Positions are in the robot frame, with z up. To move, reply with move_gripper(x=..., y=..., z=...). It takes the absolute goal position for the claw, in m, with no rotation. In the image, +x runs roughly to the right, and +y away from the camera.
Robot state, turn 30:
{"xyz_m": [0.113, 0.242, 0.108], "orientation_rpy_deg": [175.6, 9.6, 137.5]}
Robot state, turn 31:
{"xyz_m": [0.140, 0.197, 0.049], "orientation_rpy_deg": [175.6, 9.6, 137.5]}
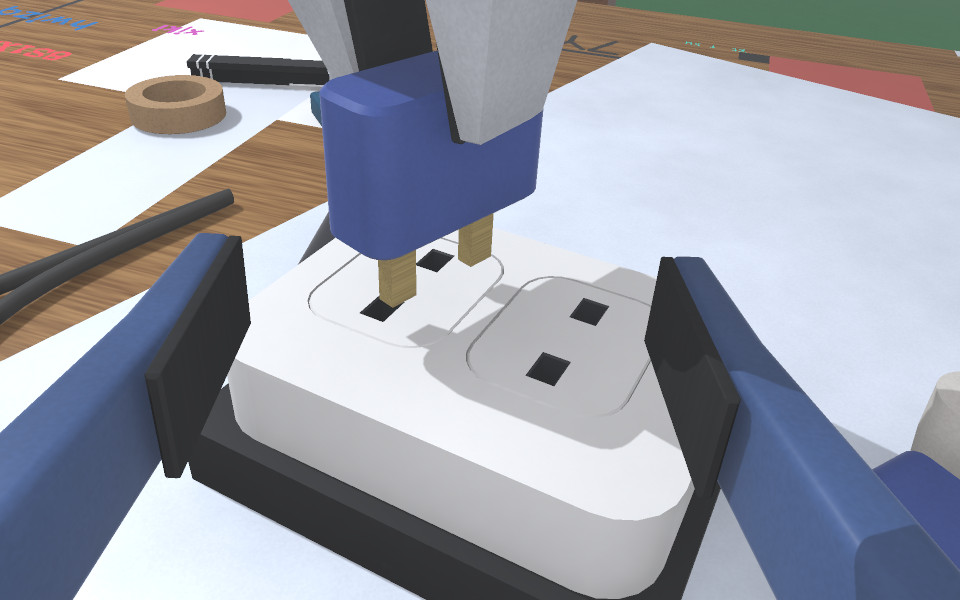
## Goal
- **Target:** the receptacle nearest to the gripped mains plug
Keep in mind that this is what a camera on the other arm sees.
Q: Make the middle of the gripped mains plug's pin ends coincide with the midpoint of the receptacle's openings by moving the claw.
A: move_gripper(x=0.133, y=0.205, z=0.042)
